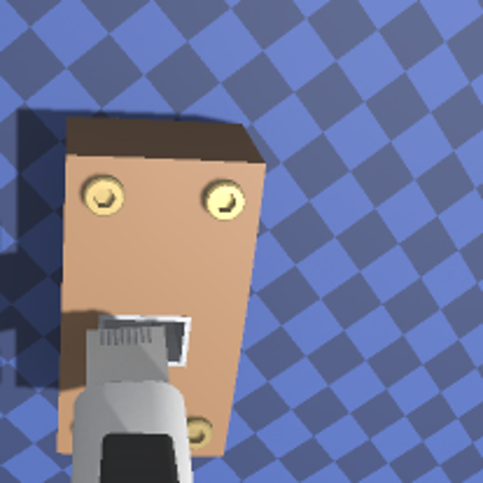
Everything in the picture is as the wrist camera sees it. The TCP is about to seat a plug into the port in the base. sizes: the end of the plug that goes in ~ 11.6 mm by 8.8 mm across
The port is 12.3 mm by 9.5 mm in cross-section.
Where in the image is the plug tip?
(126, 343)
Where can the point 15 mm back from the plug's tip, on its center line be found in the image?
(129, 413)
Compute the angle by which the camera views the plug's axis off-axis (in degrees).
40.2°
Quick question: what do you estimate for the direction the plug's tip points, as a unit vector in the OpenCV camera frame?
[0.04, -0.61, 0.79]
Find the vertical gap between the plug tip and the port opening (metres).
0.0013 m
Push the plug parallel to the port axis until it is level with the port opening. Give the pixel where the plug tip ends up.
(125, 339)
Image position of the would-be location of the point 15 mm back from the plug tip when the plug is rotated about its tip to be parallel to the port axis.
(131, 401)
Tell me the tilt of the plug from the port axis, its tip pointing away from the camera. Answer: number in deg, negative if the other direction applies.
-8.4
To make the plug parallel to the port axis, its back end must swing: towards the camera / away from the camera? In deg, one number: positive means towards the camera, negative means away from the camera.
8.4
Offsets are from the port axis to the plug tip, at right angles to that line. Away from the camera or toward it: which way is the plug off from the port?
toward
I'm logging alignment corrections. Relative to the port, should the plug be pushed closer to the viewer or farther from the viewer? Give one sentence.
It should be pushed farther from the viewer.
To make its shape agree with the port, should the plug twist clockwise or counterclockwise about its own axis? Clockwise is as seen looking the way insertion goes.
Clockwise
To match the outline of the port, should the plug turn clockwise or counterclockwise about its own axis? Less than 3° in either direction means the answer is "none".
Clockwise
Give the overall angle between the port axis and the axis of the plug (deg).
8.6°
